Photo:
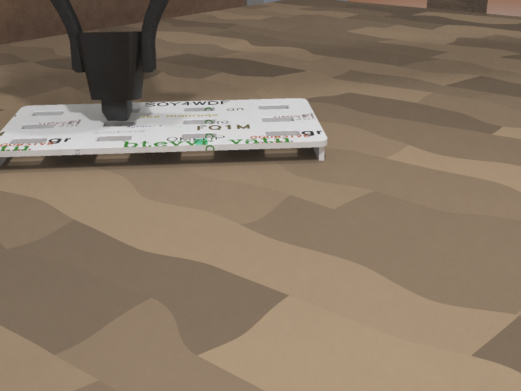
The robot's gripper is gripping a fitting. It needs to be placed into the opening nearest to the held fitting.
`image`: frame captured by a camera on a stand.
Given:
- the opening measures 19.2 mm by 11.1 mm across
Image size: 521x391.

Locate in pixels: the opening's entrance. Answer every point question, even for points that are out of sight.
[119, 123]
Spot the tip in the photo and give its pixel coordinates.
[117, 120]
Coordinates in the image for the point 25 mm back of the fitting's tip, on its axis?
[115, 78]
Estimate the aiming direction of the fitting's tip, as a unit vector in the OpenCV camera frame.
[0.02, 0.97, 0.23]
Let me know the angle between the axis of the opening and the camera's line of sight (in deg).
74
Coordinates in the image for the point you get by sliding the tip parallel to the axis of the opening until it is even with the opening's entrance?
[118, 123]
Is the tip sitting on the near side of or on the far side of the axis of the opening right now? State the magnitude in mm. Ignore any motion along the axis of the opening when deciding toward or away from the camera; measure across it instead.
Can't tell exactly from this view: somewhere between 8.0 mm to the near side and 2.0 mm to the far side. I'd look again from closer, or from another side.
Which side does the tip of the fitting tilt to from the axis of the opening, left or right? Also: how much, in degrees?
1 deg left
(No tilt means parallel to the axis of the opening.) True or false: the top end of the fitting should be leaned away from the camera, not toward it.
False
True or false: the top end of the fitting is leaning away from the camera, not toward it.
True
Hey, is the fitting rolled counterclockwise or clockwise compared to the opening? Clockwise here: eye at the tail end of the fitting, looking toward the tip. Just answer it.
clockwise
